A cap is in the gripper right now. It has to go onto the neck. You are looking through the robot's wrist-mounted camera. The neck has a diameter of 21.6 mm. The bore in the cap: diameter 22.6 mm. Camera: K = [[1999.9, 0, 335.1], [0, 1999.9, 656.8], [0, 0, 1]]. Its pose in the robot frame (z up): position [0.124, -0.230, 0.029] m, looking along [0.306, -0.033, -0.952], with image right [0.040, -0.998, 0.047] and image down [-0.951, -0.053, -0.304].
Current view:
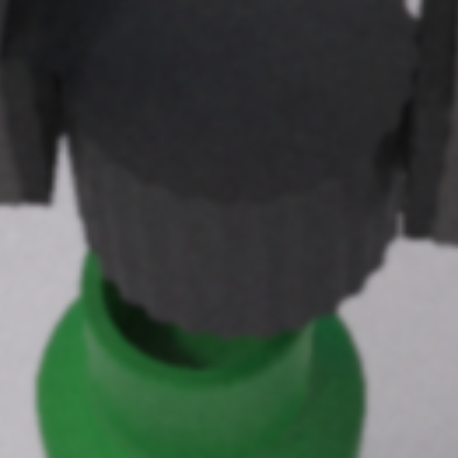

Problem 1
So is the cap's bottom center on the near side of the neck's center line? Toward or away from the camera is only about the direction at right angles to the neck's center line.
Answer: Yes
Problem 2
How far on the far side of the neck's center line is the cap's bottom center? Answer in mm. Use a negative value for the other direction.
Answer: -0.6
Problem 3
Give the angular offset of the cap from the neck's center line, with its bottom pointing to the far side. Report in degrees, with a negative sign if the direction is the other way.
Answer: -1
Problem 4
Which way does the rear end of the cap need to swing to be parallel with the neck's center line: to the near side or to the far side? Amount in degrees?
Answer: Near side, 1°
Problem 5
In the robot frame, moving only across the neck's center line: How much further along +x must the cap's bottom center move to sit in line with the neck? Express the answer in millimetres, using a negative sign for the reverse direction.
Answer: 0.4
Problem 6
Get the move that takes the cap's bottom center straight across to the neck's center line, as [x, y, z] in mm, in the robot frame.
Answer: [0.4, 3.9, 0.0]
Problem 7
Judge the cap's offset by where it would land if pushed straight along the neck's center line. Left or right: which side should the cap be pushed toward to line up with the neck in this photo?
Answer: left
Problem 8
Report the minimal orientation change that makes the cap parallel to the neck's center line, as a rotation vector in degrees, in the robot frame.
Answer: [1, -1, 0]
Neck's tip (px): (197, 281)
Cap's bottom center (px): (240, 193)
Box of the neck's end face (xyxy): [84, 182, 309, 384]
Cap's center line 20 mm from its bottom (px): (236, 47)
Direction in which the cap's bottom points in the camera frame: [-0.03, 0.32, 0.95]
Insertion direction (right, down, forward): [-0.05, 0.30, 0.95]
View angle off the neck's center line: 28°
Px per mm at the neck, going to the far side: 9.8
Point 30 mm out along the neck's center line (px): (190, 94)
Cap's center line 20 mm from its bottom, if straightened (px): (241, 51)
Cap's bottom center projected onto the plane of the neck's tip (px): (240, 288)
